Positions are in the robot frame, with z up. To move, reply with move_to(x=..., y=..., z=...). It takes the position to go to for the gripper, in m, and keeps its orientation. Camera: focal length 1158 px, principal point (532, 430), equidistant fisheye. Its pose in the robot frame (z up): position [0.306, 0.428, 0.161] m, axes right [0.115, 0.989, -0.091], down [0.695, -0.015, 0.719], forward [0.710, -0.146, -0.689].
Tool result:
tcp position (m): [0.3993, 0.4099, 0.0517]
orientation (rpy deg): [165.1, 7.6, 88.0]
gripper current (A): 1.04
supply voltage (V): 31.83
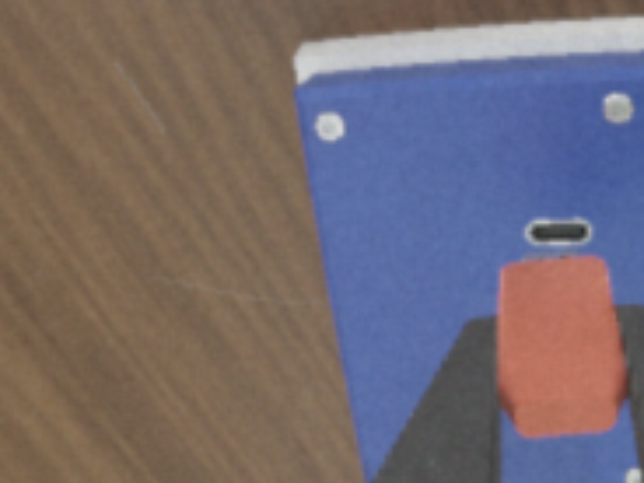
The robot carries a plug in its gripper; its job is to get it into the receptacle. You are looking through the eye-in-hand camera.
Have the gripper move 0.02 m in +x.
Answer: move_to(x=0.4193, y=0.4099, z=0.0517)
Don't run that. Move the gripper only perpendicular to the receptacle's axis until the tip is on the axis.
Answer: move_to(x=0.3994, y=0.4099, z=0.0517)
